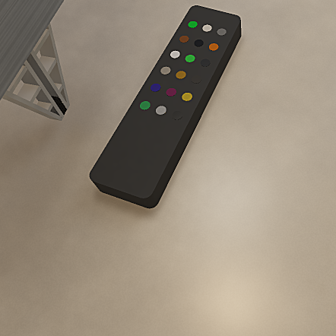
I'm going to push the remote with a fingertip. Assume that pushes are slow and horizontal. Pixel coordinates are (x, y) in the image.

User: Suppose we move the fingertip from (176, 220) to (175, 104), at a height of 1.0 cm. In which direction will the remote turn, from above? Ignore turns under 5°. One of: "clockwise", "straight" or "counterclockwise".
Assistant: clockwise
